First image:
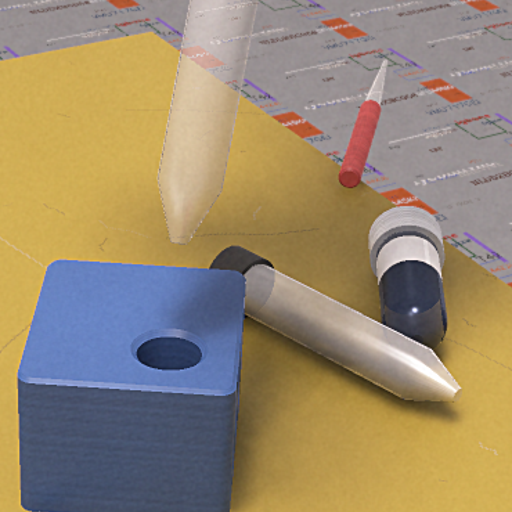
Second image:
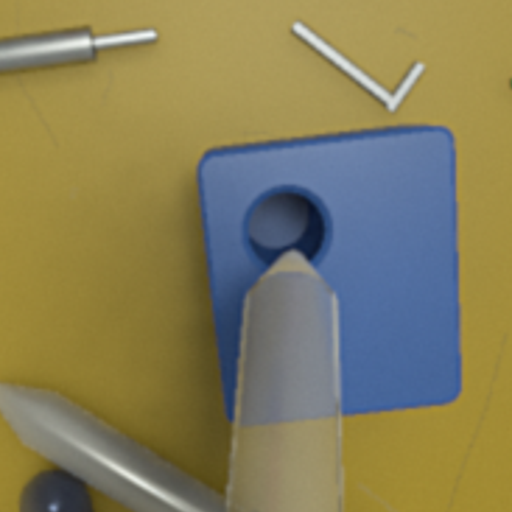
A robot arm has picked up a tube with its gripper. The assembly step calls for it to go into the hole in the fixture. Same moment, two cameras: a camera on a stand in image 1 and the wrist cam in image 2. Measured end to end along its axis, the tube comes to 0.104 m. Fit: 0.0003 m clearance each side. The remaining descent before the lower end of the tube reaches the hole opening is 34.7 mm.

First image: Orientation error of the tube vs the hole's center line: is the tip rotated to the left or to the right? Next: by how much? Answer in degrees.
9 degrees left
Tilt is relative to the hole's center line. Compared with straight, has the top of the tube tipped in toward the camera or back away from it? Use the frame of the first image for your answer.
It has tipped 26 degrees back away from the camera.
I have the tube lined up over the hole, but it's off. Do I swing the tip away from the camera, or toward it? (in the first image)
Away from the camera.
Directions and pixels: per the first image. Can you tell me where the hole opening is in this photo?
(169, 349)
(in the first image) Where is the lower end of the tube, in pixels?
(178, 243)
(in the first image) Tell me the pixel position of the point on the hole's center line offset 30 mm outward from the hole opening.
(171, 260)
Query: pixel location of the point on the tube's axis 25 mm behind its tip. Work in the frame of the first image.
(194, 156)
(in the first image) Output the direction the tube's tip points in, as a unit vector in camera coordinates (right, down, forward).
[-0.19, 0.98, 0.12]
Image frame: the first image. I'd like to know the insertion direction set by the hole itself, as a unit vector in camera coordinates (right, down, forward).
[-0.04, 0.84, 0.55]
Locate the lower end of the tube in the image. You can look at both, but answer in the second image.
(292, 260)
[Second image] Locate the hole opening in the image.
(287, 232)
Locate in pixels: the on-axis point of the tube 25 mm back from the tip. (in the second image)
(290, 335)
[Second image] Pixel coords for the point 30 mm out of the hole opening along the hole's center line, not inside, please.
(297, 248)
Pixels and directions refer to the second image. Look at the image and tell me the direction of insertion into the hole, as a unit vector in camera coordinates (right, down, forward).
[-0.01, -0.34, 0.94]
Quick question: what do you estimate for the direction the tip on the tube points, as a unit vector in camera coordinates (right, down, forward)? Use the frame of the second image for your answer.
[0.07, -0.73, 0.68]
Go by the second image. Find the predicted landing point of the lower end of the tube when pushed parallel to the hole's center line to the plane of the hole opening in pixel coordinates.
(281, 240)
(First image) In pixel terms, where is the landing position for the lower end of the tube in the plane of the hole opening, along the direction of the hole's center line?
(175, 346)
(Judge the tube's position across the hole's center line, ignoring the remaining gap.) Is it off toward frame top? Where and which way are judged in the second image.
No
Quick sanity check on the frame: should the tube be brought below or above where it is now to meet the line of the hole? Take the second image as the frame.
Above
